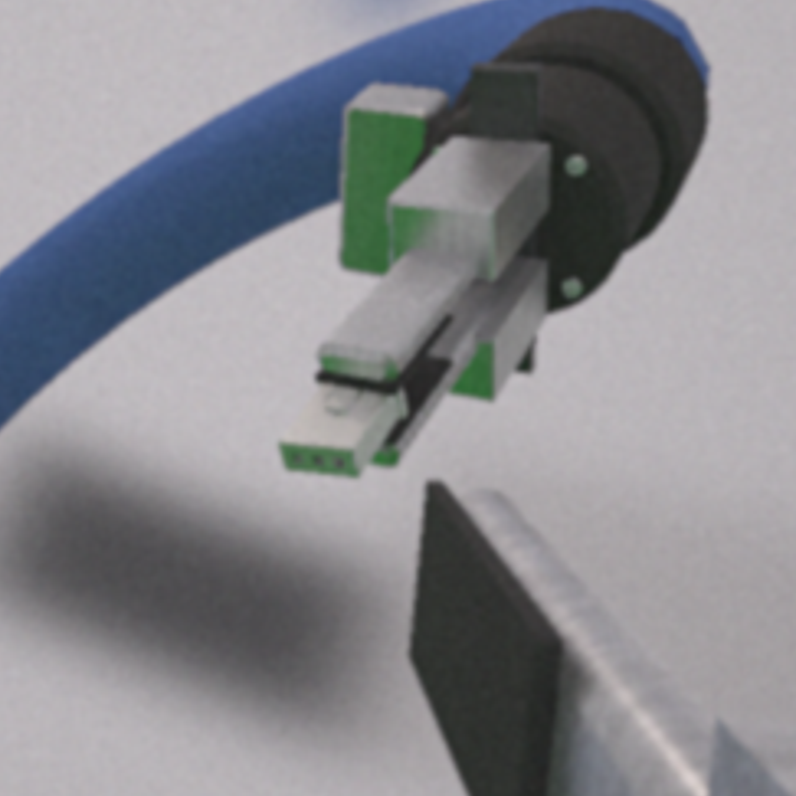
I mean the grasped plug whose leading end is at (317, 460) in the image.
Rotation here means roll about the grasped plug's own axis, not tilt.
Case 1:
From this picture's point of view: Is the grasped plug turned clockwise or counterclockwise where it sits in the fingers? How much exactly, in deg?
8 deg counterclockwise

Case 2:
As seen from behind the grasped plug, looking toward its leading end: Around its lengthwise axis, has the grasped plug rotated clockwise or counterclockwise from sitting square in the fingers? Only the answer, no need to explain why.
Clockwise

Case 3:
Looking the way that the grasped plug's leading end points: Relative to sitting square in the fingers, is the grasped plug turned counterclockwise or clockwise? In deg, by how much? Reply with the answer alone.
8 deg clockwise
